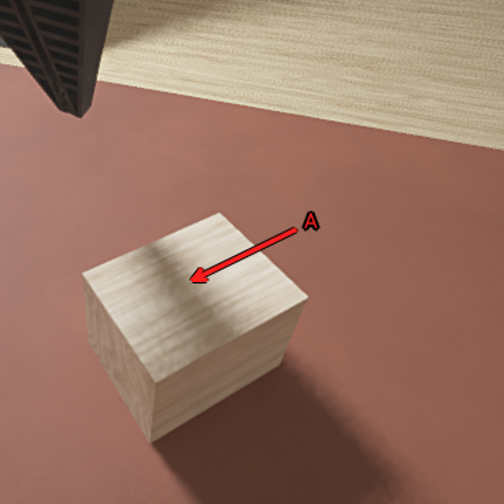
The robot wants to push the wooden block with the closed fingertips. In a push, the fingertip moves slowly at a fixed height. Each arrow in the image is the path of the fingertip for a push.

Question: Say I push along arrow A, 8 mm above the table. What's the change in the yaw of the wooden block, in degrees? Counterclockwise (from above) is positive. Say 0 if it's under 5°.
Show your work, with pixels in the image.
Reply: The push goes from (294, 230) to (193, 279).
In the image, it goes mostly left.
The center of mass is at (186, 321). Projected to the push's height, it's at (183, 339).
The push's line passes above the center of mass.
Pushing left, above the center of mass, turns it counterclockwise.
Answer: 28
